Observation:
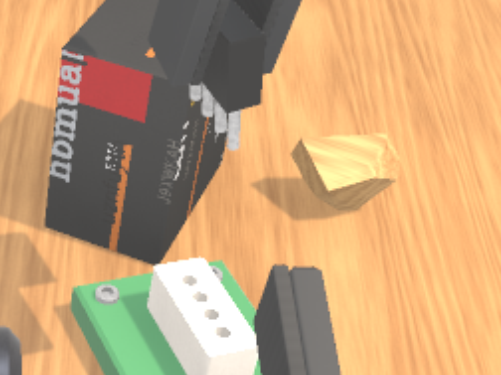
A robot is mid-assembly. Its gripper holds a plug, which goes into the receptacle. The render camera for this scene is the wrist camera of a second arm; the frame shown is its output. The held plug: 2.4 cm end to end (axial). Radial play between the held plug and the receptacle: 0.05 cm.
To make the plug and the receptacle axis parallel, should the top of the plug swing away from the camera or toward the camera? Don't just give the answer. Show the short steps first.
Lower end at [214, 121]
10 mm back along its center line: [215, 74]
If it were straight, that would be at [224, 72]
The difference has a component of 2.7 px toward the camera
At about 3.13 px/mm, that's 2.7 / 3.13 = 0.9 mm
Its top leans asin(0.9 / 10) = 5° that way, so its lower end points away from the camera
Answer: Away
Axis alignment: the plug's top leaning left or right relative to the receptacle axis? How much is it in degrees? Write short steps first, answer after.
Lower end at [214, 121]
10 mm back along its center line: [215, 74]
If it were straight, that would be at [224, 72]
The difference has a component of 7.8 px left
At about 6.01 px/mm, that's 7.8 / 6.01 = 1.3 mm
Its top leans asin(1.3 / 10) = 7° that way, so its lower end points right
Answer: Left, 7°
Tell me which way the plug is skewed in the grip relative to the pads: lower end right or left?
Right
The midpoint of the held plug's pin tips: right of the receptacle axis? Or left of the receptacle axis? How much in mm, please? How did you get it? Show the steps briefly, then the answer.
Lower end at [214, 121], receptacle at [206, 304]
Gap along the axis ≈ 41.6 mm
Pushed straight in, it lands at [178, 295]
Its miss has a component of 29.0 px left
Scale that way ≈ 5.17 px/mm
Offset = 29.0 / 5.17 = 5.6 mm
Answer: Left, 5.6 mm
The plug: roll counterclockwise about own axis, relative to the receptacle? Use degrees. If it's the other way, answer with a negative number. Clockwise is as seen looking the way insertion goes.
0
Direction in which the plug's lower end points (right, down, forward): [0.10, 0.71, 0.69]
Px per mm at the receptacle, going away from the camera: 3.4
